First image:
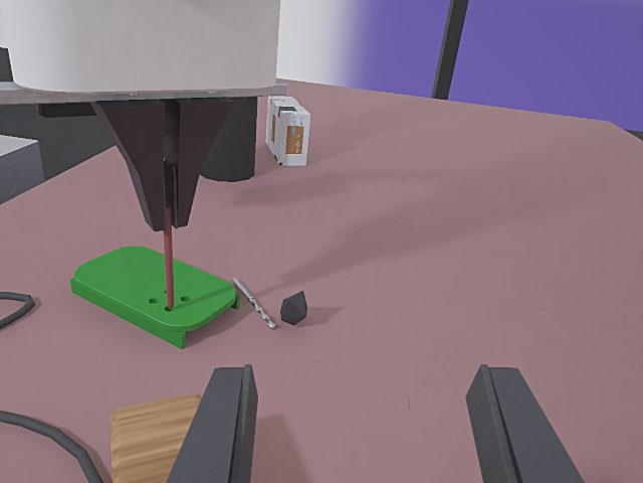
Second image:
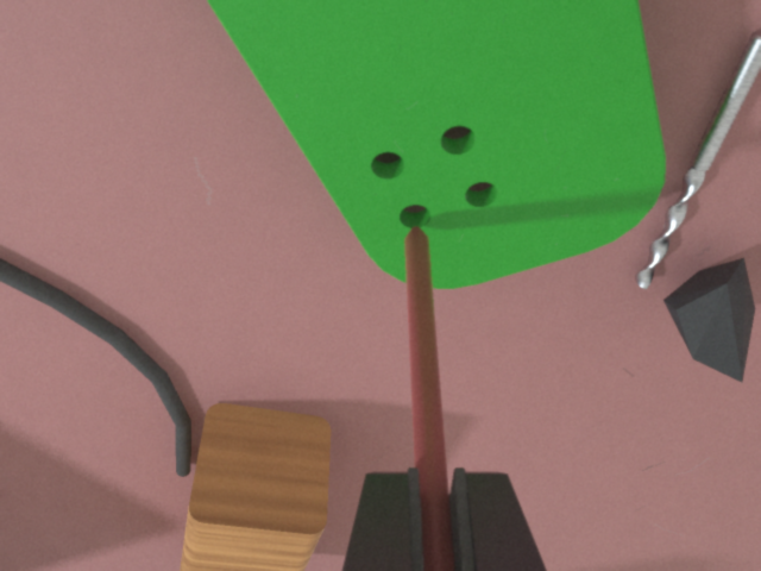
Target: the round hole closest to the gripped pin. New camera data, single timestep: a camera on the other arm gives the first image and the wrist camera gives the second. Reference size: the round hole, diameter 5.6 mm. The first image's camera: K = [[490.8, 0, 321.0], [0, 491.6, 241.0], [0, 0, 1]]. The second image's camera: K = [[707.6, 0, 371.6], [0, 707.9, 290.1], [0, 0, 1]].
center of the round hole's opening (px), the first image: (169, 308)
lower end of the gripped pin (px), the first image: (170, 307)
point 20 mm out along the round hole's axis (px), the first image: (168, 277)
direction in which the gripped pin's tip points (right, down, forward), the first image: [-0.10, 0.89, 0.45]
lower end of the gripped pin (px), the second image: (416, 230)
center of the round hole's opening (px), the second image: (415, 216)
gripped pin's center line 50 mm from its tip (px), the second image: (432, 492)
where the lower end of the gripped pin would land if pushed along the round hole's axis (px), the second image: (415, 224)
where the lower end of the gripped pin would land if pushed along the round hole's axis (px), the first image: (170, 310)
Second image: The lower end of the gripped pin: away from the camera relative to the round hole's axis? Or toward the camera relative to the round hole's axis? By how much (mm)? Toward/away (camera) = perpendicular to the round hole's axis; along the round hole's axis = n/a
away, 1.8 mm
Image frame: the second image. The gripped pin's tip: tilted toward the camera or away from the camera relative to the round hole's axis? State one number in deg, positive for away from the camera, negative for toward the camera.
0
